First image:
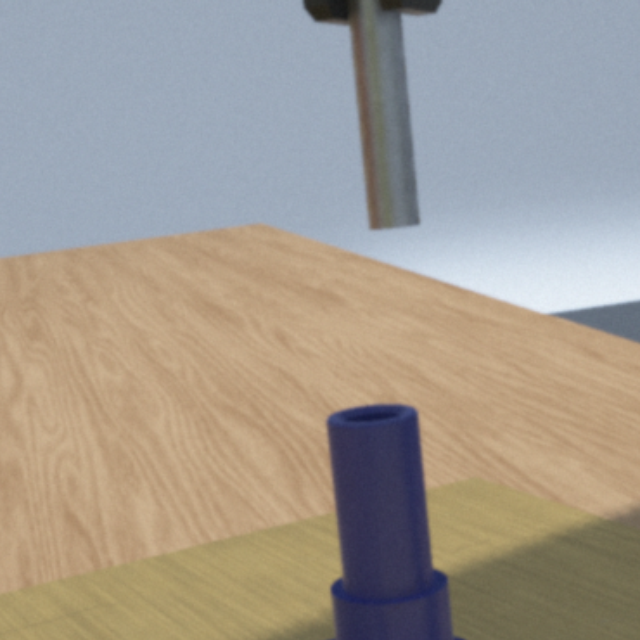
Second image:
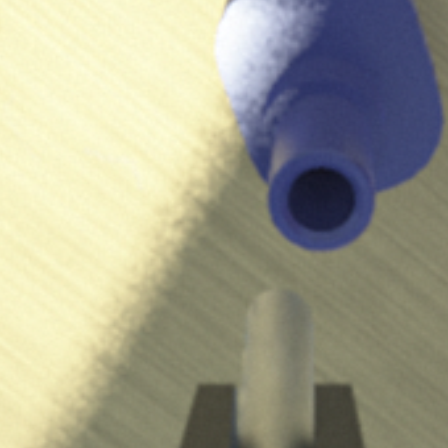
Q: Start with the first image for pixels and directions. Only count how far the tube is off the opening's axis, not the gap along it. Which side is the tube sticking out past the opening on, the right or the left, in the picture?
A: right
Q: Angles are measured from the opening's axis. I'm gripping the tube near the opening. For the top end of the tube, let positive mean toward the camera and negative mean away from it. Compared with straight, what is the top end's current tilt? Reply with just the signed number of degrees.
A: -3
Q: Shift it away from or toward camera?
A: Toward
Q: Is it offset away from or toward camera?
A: Away
